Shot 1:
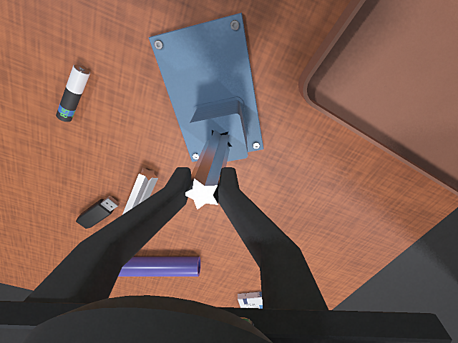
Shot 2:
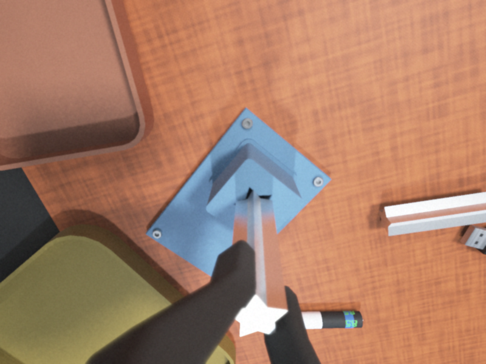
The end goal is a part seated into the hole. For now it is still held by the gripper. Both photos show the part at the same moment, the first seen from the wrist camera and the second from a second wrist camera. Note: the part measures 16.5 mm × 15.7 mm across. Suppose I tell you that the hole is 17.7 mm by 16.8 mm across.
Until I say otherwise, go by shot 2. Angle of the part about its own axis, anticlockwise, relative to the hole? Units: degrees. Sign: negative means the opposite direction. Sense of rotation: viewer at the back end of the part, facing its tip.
-11
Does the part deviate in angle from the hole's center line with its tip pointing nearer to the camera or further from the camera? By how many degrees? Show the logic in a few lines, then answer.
Tip at (254, 206)
50 mm back along its center line: (256, 287)
If it were straight, that would be at (258, 277)
The difference has a component of 9.8 px further from the camera
At about 2.67 px/mm, that's 9.8 / 2.67 = 3.7 mm
Its back end leans asin(3.7 / 50) = 4° that way, so its tip points nearer to the camera
Final answer: 4° nearer
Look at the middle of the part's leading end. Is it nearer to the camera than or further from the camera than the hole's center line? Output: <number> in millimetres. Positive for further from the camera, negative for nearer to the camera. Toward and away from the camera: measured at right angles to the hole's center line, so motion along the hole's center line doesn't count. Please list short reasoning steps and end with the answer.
Shot 2: tip at (254, 206), hole at (254, 205)
Shot 1: tip at (219, 141), hole at (219, 141)
Let g be the gap along the axis, d the offset away from shot 2's camera, and s the offset to the right in shot 2
s ≈ 0.0 mm
In shot 2 it looks 0.3 mm out along the axis: 0.43 g + 0.9 d = 0.3
In shot 1 it looks 0.3 mm out along the axis: 0.43 g - 0.37 d + 0.82 s = 0.3
Solving: g = 0.7 mm, d = 0.0 mm
Final answer: 0.0
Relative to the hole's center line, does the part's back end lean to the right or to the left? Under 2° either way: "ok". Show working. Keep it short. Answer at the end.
Tip at (254, 206)
50 mm back along its center line: (256, 287)
If it were straight, that would be at (258, 277)
The difference has a component of 3.2 px to the left
At about 3.3 px/mm, that's 3.2 / 3.3 = 1.0 mm
Its back end leans asin(1.0 / 50) = 1° that way, so its tip points to the right
Final answer: ok
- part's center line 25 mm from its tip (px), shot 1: (213, 158)
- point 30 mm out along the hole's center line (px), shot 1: (215, 164)
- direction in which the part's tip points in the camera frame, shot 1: [0.09, -0.49, 0.87]
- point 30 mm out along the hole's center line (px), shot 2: (256, 240)
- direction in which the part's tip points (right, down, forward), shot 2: [0.02, -0.43, 0.90]
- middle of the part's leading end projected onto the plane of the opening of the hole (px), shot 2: (254, 205)
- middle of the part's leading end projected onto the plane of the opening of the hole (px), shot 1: (219, 141)
